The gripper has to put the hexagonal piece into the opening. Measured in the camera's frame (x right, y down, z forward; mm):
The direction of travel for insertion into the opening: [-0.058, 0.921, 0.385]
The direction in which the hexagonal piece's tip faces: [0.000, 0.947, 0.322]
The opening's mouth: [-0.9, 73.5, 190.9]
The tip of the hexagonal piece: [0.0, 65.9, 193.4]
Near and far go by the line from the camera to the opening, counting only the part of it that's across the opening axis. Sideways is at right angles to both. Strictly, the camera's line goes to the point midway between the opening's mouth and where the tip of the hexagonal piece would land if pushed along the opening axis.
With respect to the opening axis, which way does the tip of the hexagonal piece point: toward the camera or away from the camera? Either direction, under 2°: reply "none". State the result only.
Toward
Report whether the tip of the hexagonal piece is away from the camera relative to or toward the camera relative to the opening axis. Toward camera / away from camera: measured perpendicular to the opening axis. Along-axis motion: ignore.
Away
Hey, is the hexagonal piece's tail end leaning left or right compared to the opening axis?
Left
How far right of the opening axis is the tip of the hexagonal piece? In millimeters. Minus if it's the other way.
+0.3
